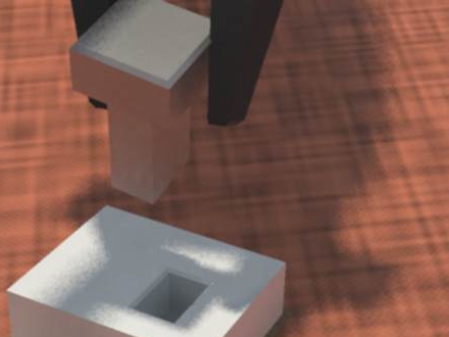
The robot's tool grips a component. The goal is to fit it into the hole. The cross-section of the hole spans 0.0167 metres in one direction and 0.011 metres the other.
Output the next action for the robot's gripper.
Tilt the component's tail end 15° away from the viewer, pivoting on its tip. Move the component 4 mm to the right and 8 mm toward the viewer. Then push it straight in.

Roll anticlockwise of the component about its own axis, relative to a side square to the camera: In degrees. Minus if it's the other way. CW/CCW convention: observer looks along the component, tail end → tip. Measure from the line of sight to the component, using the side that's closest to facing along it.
-32

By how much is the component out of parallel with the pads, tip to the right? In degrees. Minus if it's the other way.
-15

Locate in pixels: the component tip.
(151, 172)

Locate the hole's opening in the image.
(171, 294)

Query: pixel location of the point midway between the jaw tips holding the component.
(165, 116)

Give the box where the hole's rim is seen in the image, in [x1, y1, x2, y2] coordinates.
[132, 269, 209, 321]

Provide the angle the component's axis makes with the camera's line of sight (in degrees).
44°

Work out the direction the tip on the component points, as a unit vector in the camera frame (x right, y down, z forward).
[-0.08, 0.65, 0.76]

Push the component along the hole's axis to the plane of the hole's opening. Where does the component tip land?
(152, 274)

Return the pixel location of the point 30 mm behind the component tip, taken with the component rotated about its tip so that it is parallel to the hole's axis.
(149, 50)
